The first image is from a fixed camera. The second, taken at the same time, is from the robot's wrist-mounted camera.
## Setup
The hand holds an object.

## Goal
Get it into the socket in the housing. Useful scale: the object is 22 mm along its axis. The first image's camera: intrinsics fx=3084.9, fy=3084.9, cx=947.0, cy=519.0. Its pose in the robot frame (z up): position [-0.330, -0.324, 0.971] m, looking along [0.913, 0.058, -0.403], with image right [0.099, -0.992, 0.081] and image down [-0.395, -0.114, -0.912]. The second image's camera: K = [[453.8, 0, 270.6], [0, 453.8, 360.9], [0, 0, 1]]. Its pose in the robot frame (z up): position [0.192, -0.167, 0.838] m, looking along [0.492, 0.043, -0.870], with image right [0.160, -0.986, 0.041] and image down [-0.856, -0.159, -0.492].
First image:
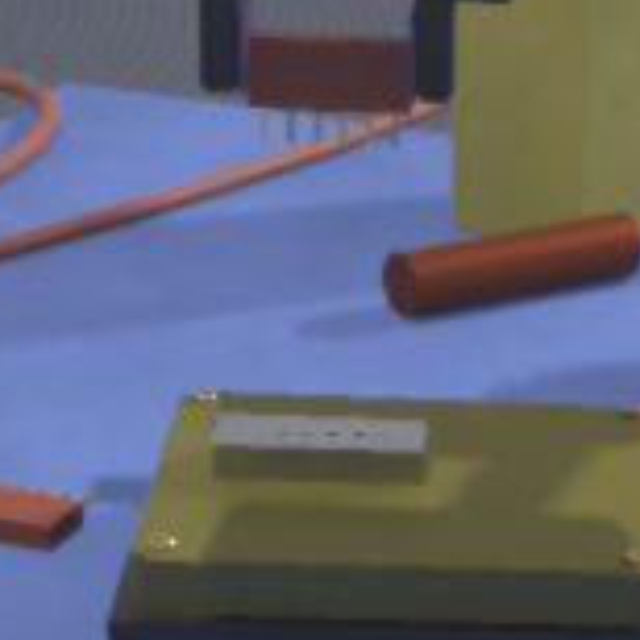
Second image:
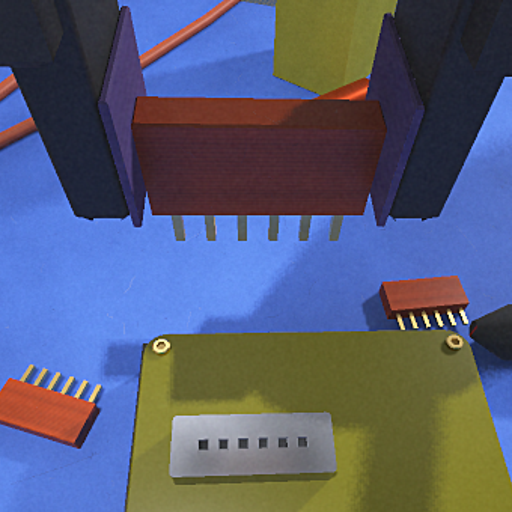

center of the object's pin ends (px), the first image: (330, 143)
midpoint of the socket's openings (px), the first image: (320, 432)
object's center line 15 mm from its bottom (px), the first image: (330, 70)
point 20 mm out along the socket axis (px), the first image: (320, 339)
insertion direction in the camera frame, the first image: [-0.08, 0.91, 0.40]
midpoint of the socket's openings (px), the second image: (253, 443)
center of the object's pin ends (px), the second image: (257, 237)
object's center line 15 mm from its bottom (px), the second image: (259, 158)
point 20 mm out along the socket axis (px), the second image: (253, 412)
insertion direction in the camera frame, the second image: [-0.04, 0.49, 0.87]
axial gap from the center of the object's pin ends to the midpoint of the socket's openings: 55.4 mm
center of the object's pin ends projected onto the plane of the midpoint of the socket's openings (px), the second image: (254, 385)
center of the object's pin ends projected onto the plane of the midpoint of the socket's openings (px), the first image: (330, 401)
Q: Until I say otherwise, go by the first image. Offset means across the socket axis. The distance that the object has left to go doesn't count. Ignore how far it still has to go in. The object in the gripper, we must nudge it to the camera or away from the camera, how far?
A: To the camera, 16.4 mm.
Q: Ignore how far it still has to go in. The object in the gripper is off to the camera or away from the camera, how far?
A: Away from the camera, 16.4 mm.
